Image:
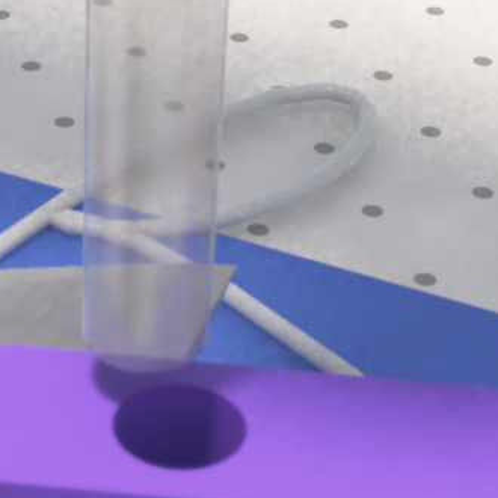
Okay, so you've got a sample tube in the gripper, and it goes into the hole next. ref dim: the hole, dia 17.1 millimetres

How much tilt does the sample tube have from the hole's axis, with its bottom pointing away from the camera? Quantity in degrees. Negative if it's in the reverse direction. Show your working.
If it were straight, the sample tube would be seen about 53° from end-on
It's seen about 51° from end-on
Its upper end leans 53 - 51 = 2° nearer to the camera, so its bottom points further from the camera
Final answer: 2

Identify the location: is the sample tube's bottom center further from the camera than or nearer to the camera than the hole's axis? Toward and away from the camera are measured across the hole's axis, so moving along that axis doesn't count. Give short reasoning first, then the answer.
Bottom at (145, 337), hole at (179, 426)
Gap along the axis ≈ 6.8 mm
Pushed straight in, it lands at (143, 379)
Its miss has a component of 44.9 px further from the camera
Scale that way ≈ 4.9 px/mm
Offset = 44.9 / 4.9 = 9.2 mm
Final answer: Further

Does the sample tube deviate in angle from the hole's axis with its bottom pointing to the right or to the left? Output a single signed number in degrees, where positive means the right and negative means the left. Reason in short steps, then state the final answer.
Bottom at (145, 337)
30 mm back along its center line: (152, 139)
If it were straight, that would be at (154, 135)
The difference has a component of 1.9 px to the left
At about 8.43 px/mm, that's 1.9 / 8.43 = 0.2 mm
Its upper end leans asin(0.2 / 30) = 0° that way
Final answer: 0
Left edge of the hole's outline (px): (112, 422)
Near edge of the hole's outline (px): (177, 470)
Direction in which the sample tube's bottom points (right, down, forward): [-0.03, 0.78, 0.63]
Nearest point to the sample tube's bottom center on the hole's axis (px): (182, 383)
